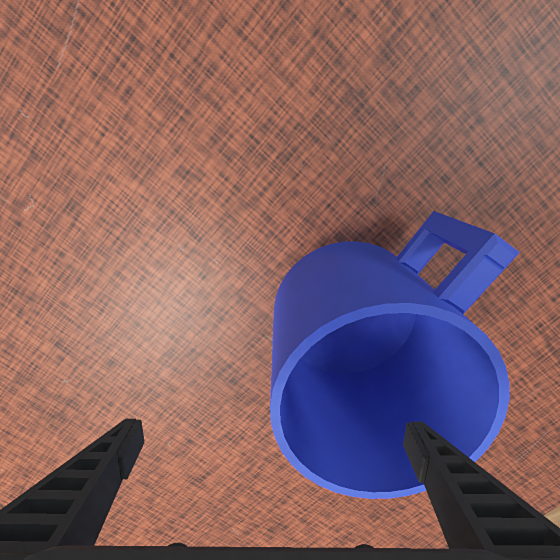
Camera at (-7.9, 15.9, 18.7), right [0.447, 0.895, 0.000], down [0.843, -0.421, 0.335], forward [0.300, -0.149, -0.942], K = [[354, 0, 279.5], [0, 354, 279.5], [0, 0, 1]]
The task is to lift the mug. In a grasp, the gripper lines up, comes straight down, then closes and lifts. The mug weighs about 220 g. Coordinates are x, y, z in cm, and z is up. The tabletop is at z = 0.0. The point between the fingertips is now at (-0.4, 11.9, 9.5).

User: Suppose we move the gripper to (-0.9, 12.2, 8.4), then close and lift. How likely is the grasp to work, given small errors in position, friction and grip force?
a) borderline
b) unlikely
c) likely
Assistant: a
